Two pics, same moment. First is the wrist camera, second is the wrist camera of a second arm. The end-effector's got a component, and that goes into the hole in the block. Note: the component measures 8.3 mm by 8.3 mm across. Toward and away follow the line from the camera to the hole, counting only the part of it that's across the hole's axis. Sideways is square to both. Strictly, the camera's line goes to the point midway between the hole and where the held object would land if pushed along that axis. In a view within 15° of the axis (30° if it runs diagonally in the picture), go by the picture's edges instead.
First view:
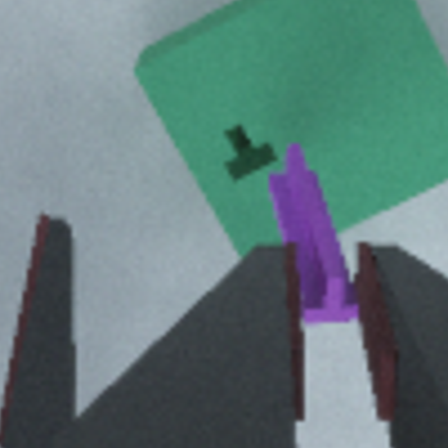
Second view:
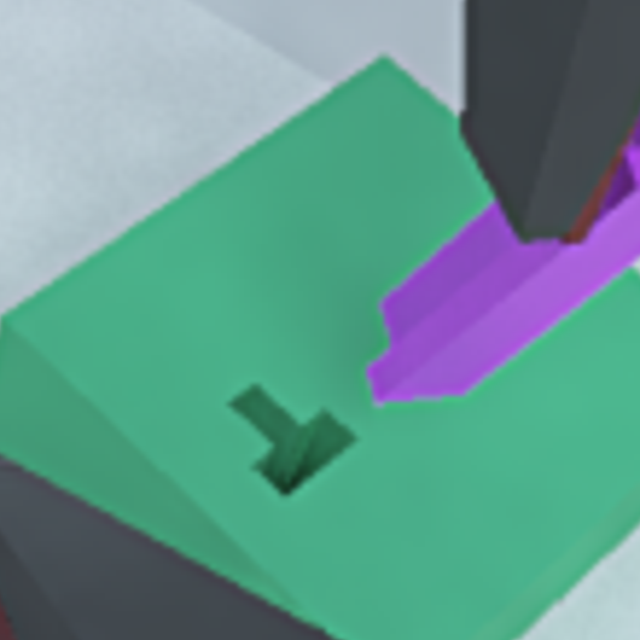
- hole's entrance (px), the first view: [244, 149]
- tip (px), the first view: [292, 164]
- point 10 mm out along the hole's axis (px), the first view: [244, 166]
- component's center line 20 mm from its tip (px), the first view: [312, 230]
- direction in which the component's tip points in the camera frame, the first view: [-0.14, -0.57, 0.81]
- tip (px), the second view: [405, 350]
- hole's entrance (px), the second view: [281, 430]
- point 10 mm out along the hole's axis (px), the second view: [314, 358]
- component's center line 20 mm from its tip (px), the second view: [533, 243]
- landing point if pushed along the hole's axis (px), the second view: [373, 416]
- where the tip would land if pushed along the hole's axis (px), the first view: [289, 149]
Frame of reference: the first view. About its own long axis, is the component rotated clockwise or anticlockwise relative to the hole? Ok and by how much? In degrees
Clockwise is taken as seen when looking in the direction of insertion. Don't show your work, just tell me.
28 deg clockwise
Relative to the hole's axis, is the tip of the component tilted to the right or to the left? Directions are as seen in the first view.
left
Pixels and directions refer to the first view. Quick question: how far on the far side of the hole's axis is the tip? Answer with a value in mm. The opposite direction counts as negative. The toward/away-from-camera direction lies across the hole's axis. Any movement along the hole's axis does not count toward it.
0.7
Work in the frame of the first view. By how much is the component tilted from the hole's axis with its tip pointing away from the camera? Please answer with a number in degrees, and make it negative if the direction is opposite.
-15
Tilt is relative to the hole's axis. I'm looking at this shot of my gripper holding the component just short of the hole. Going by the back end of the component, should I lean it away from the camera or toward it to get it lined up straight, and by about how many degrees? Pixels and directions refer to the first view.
Toward the camera, 15°
